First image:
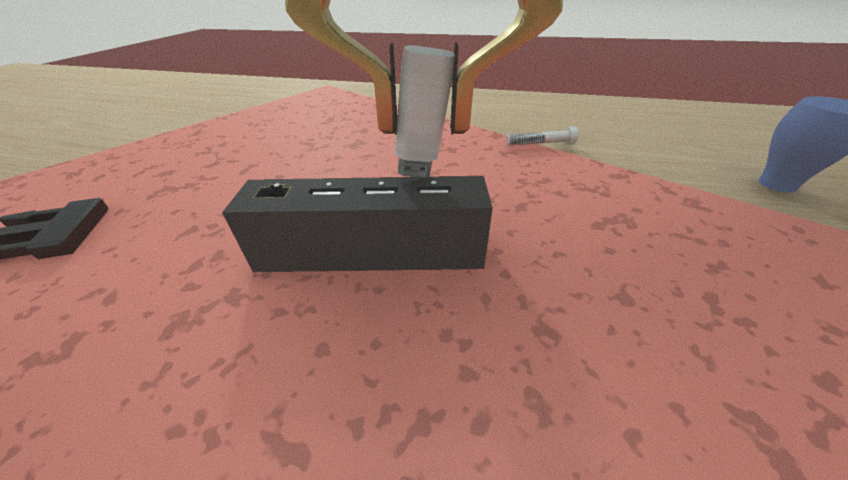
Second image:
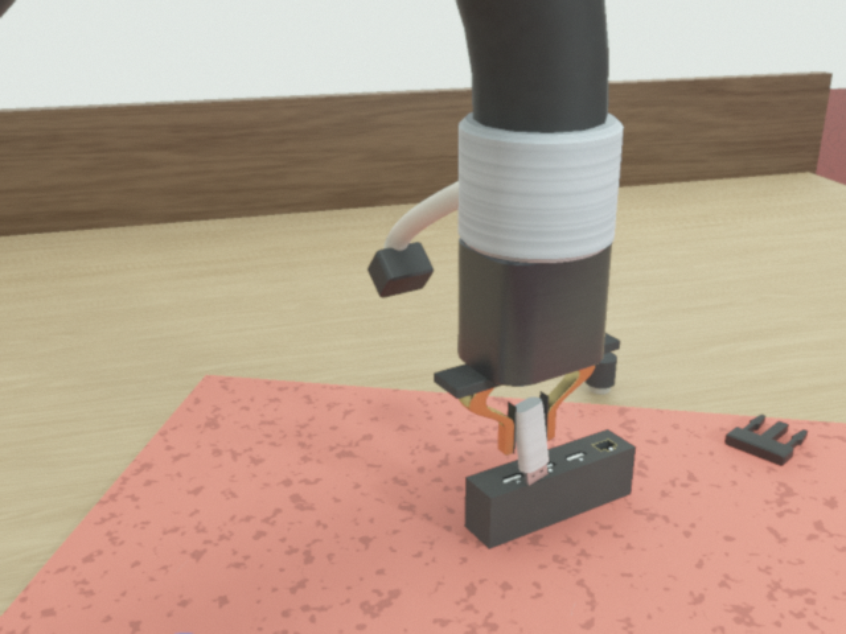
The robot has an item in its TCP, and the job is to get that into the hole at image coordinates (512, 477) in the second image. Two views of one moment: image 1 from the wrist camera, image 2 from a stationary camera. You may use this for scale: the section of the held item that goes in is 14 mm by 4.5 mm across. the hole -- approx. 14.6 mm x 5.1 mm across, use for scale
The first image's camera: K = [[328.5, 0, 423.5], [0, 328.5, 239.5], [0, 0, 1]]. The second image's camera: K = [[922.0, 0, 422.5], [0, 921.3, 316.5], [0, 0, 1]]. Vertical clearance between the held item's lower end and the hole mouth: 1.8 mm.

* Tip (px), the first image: [413, 174]
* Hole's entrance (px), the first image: [434, 189]
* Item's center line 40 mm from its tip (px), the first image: [426, 74]
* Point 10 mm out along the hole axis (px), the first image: [434, 167]
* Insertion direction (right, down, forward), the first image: [0.02, 0.76, 0.65]
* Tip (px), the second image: [535, 478]
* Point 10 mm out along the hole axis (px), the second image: [512, 461]
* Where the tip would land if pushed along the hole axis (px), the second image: [535, 481]
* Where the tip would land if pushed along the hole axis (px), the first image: [413, 178]
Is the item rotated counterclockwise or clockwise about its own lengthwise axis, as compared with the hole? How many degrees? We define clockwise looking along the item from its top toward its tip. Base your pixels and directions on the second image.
Counterclockwise, 5 degrees
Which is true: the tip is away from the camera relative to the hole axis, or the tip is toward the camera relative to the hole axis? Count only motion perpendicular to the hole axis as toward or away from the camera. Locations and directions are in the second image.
Toward
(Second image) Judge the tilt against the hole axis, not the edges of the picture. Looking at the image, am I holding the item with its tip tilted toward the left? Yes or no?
No
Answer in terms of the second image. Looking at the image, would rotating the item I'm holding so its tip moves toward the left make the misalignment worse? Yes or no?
No
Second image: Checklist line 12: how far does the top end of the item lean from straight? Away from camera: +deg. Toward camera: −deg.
-4°
